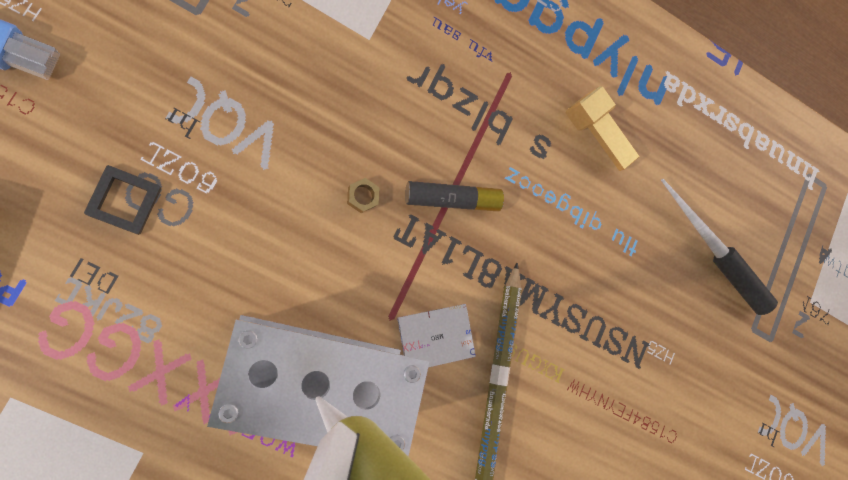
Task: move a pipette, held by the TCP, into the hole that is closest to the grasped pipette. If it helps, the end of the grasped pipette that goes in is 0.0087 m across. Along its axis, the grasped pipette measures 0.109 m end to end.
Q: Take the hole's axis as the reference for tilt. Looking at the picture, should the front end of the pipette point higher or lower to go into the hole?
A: lower

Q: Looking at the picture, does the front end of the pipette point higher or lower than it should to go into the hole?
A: higher

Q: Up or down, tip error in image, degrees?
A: Up 3°

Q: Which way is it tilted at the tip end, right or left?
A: left

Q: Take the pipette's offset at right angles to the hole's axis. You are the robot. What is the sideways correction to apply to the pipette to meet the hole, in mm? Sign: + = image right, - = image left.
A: +1.4 mm

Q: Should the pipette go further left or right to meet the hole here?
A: right

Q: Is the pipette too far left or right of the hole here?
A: left
